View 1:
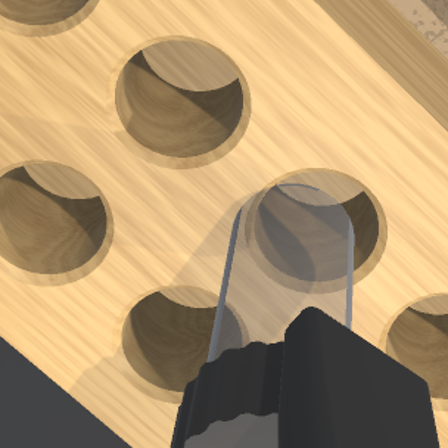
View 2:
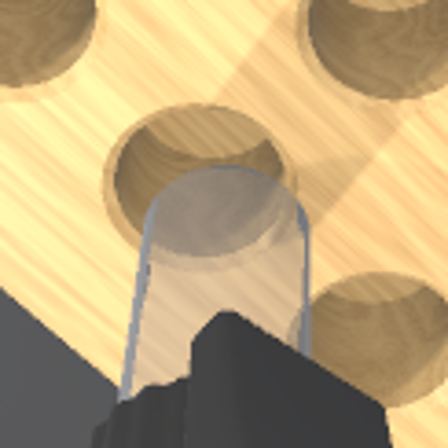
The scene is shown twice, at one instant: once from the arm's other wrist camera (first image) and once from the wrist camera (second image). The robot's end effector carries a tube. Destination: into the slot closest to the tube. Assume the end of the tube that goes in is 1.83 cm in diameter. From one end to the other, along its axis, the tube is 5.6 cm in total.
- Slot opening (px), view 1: [316, 231]
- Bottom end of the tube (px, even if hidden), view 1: [293, 234]
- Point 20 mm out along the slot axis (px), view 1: [310, 306]
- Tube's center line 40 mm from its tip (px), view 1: [274, 406]
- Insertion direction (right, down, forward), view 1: [0.00, -0.30, 0.95]
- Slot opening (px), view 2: [199, 190]
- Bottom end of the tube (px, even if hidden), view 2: [227, 233]
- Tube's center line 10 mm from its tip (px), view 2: [223, 282]
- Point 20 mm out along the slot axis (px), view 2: [189, 287]
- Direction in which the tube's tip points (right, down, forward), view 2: [0.00, -0.30, 0.95]
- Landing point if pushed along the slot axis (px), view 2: [229, 209]
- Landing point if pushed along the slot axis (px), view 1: [295, 217]
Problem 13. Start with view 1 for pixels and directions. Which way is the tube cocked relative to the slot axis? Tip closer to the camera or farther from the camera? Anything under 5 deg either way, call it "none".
none
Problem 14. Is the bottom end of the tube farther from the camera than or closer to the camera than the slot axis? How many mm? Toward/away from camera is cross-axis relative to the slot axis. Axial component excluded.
Closer, 2.2 mm
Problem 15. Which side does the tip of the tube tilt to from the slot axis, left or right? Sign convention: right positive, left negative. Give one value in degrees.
0
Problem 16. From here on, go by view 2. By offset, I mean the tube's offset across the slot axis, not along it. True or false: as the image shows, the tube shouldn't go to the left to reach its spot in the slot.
False
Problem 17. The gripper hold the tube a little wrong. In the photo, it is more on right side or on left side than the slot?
Right side
